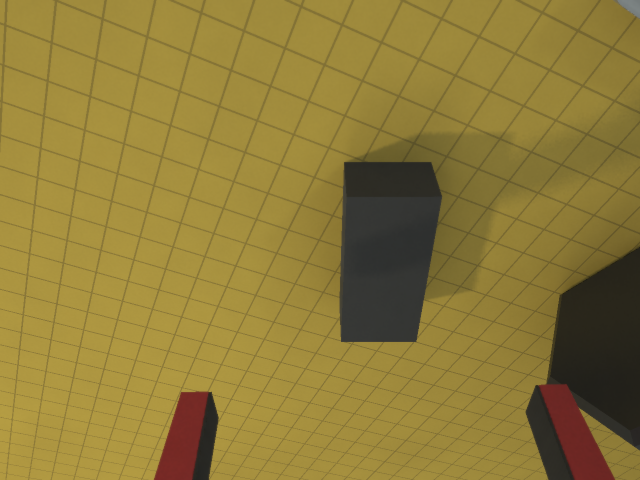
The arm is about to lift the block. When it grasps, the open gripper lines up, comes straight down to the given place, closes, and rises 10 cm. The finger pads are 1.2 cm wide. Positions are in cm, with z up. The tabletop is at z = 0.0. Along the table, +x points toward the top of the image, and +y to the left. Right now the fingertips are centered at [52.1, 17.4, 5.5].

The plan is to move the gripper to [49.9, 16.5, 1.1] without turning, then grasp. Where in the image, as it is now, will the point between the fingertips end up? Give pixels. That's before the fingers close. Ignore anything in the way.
[381, 328]

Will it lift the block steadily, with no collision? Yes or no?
Yes
